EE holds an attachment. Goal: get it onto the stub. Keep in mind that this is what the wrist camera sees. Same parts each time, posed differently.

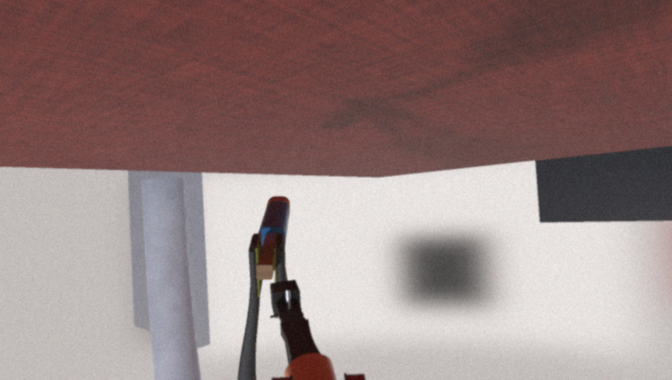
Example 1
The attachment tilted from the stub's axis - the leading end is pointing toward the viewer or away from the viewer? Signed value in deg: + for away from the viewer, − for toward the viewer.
4
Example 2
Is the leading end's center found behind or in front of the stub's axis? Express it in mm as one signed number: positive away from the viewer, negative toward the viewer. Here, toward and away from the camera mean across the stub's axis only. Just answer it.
7.0
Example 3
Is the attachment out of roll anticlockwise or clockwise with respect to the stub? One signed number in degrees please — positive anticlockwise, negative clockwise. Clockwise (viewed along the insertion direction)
3
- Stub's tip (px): (264, 272)

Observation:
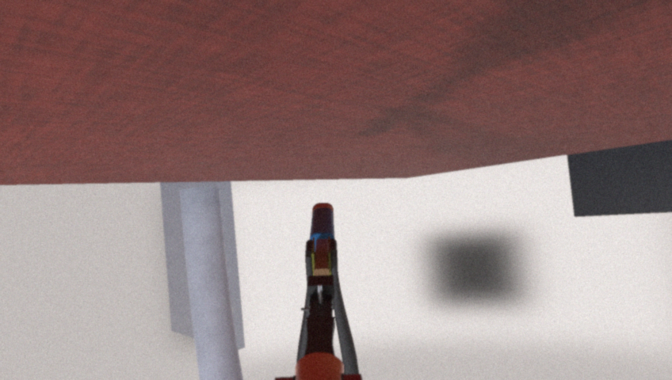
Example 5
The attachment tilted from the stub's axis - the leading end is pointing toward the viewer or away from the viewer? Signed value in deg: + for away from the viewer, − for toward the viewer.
0
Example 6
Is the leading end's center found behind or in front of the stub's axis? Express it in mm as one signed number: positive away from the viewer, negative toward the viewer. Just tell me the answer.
0.0
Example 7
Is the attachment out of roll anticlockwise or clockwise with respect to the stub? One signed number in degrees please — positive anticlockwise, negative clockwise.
0
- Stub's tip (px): (321, 275)

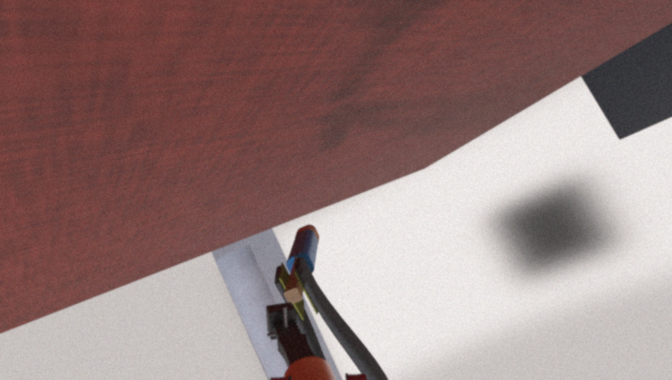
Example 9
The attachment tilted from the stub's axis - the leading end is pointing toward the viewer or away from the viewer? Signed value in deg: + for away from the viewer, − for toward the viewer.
12
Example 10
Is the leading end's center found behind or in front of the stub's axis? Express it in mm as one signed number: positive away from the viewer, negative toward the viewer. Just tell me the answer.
2.8
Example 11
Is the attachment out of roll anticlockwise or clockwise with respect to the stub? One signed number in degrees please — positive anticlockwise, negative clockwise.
-22
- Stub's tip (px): (292, 296)

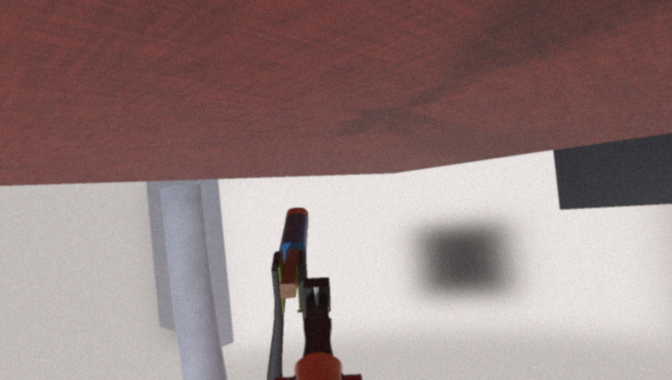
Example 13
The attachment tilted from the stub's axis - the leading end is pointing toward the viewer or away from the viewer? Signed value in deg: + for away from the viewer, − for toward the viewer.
2
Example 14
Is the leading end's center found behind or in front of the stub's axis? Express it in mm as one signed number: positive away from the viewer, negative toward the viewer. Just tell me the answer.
-1.8
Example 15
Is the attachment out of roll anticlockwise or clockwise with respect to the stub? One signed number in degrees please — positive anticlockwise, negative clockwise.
0
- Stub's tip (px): (288, 291)

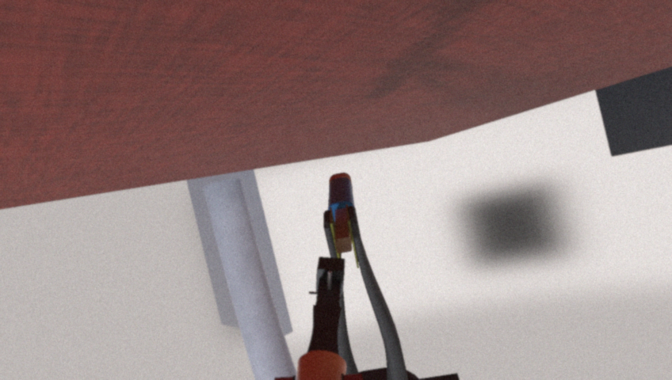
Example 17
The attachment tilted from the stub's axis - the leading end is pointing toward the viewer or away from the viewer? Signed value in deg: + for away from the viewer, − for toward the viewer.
-5
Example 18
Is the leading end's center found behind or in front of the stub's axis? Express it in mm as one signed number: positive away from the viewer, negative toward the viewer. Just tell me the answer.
7.6
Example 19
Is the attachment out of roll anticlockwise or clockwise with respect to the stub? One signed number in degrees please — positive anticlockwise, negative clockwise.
-14
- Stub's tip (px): (343, 245)
